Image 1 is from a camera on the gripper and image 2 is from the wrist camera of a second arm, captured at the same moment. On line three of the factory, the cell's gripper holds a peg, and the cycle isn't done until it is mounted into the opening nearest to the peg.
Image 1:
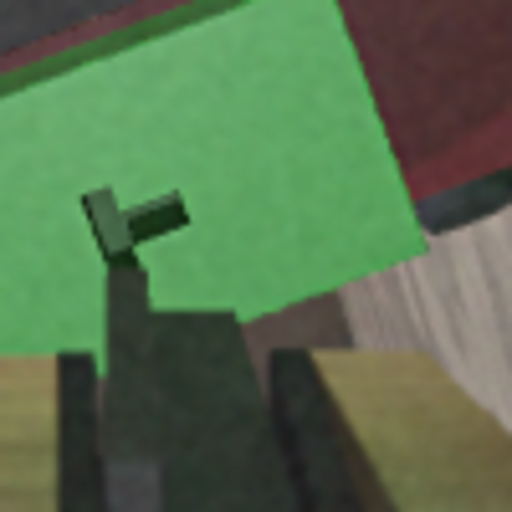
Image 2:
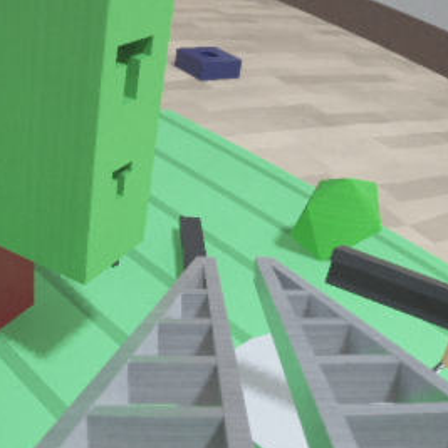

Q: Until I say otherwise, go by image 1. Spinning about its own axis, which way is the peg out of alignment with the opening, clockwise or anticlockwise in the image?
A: It's out clockwise.
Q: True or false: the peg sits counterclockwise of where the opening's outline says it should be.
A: False.
